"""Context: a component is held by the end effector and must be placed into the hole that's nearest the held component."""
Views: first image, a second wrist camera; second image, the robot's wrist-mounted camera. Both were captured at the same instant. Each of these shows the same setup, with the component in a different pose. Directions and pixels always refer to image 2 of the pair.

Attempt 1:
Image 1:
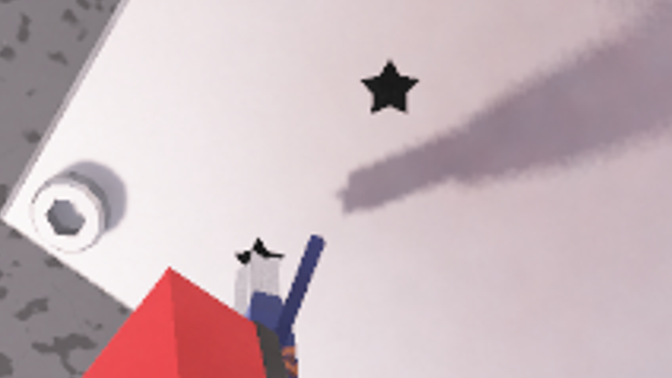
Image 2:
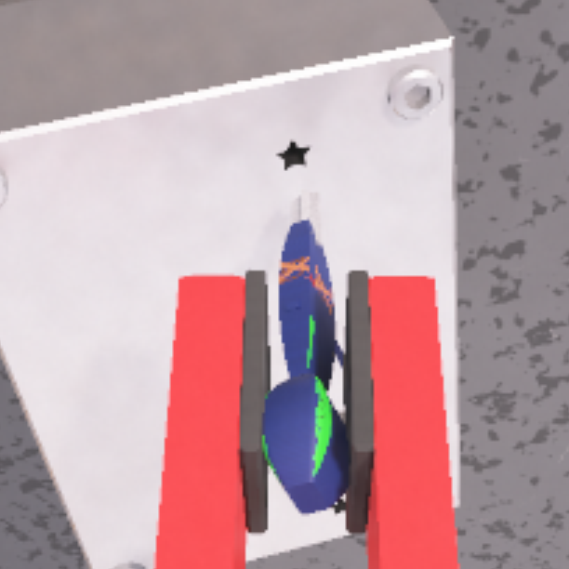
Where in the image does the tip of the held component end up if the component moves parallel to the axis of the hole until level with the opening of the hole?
[297, 171]
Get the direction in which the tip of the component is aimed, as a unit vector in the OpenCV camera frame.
[-0.01, -0.69, 0.73]
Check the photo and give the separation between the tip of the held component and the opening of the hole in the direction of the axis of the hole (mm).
5.9

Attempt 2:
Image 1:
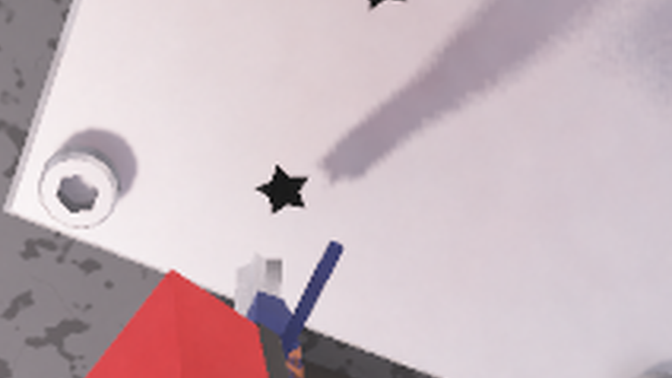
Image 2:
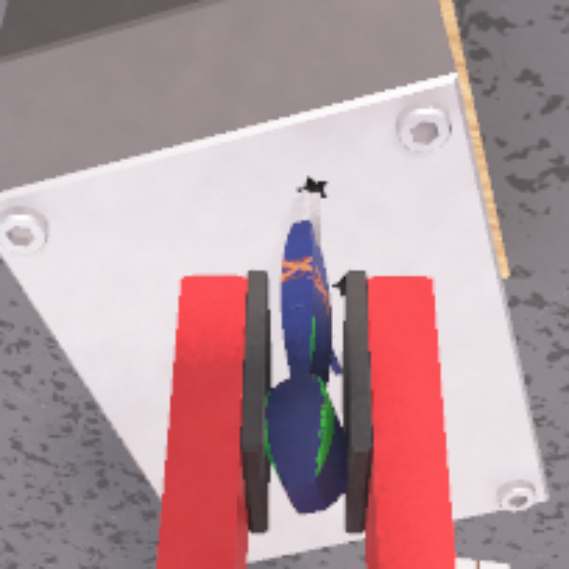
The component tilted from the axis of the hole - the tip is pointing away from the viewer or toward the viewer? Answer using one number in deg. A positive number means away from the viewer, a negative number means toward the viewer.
2
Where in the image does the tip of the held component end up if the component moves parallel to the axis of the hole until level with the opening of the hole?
[304, 165]
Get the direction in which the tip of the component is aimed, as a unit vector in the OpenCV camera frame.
[-0.01, -0.69, 0.73]
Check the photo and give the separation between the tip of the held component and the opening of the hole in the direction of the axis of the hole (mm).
6.6

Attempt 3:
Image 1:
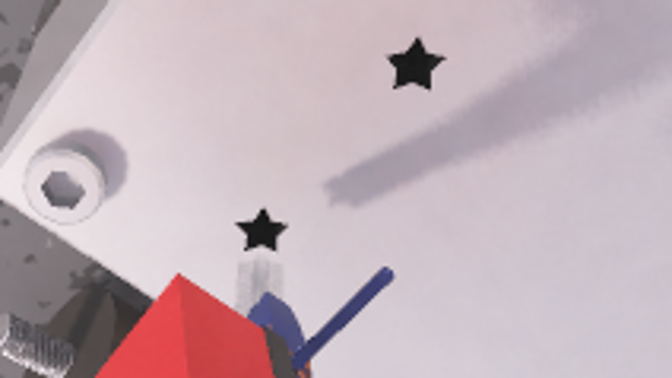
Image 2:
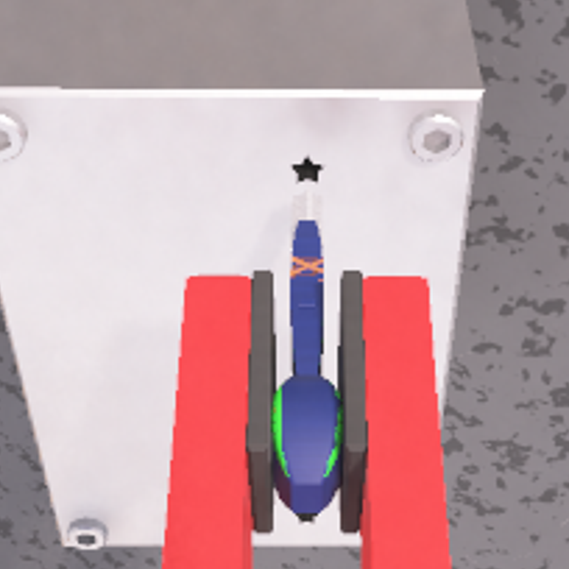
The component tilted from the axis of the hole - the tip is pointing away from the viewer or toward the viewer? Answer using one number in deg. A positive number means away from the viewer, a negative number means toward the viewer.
0
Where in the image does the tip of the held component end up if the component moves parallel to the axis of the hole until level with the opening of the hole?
[307, 170]
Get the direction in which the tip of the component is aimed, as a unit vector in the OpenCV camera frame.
[-0.01, -0.69, 0.73]
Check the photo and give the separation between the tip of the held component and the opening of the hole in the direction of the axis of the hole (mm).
5.9

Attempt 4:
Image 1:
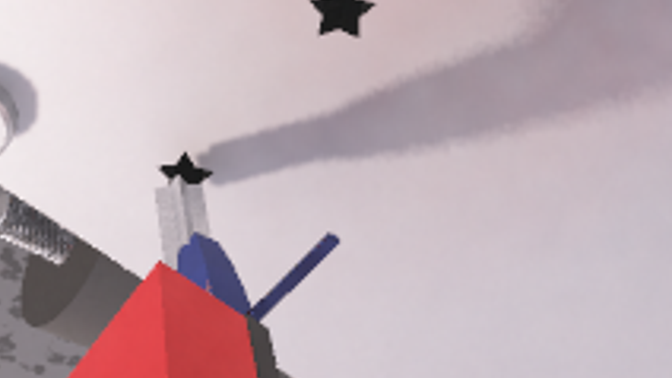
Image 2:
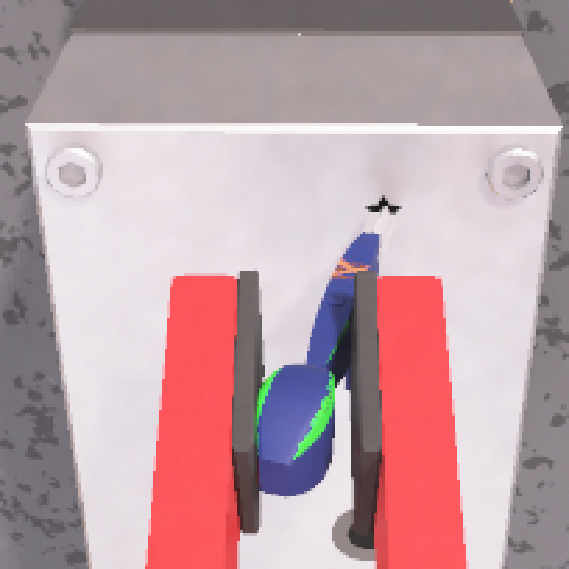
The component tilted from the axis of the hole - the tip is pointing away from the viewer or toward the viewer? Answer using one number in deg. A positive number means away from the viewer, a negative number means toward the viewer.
-3
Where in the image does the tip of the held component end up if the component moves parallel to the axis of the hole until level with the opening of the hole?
[384, 211]
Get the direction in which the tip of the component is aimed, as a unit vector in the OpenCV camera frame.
[0.27, -0.59, 0.76]
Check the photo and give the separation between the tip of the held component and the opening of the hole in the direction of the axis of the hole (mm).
1.8
